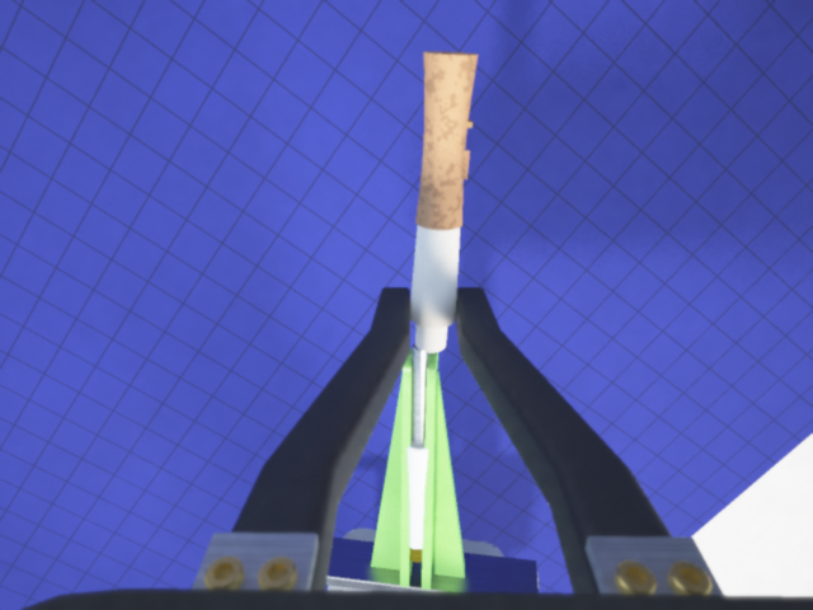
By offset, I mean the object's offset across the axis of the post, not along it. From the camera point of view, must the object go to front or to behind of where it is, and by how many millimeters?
To behind, 3 mm

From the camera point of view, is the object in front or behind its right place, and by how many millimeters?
In front, 3 mm

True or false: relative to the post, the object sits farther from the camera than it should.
False

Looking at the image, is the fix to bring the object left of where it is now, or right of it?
The fix is to bring it left.

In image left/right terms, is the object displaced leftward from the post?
No

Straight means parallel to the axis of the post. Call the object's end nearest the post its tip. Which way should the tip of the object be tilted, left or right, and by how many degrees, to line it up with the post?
Right, 2 degrees

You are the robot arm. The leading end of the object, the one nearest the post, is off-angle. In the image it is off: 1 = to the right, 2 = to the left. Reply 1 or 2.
2

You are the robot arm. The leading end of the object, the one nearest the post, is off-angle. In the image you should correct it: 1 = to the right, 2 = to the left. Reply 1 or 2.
1
